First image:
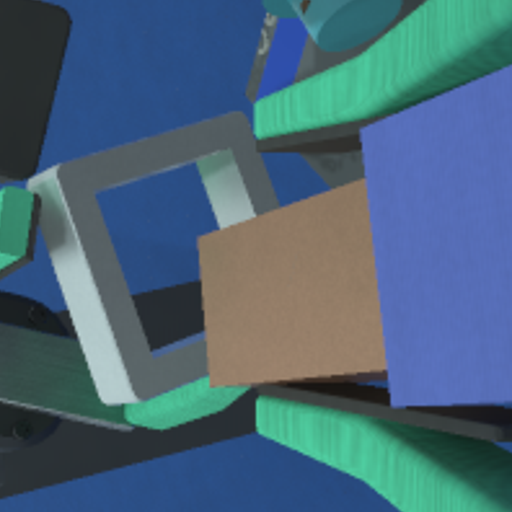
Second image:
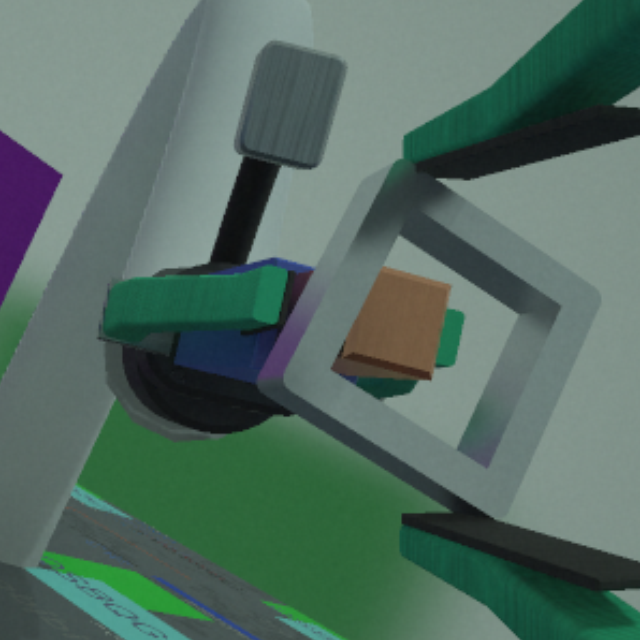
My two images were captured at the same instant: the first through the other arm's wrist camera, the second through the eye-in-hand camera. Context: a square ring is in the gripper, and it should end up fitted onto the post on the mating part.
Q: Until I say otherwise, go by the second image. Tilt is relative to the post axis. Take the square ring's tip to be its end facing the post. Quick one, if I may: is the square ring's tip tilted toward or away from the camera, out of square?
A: Toward

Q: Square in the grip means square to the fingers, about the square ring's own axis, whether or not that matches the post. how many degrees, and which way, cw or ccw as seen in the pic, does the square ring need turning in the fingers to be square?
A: 31° ccw

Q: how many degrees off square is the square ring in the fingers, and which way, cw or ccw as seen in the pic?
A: 31° cw

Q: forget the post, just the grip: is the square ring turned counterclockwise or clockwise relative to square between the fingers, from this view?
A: clockwise

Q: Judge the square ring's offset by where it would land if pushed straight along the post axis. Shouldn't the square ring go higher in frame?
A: Yes

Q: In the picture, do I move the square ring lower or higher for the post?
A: Move it higher in the picture.

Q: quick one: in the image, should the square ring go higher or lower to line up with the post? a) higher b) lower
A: a

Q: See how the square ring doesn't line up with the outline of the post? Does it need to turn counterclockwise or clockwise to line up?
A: counterclockwise

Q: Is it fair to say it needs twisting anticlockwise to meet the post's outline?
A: Yes

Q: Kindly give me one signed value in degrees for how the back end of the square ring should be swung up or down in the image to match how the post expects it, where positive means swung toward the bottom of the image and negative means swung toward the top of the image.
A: +5°

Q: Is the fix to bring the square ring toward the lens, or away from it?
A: Away from the lens, 14 mm.

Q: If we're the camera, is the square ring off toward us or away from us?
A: toward us
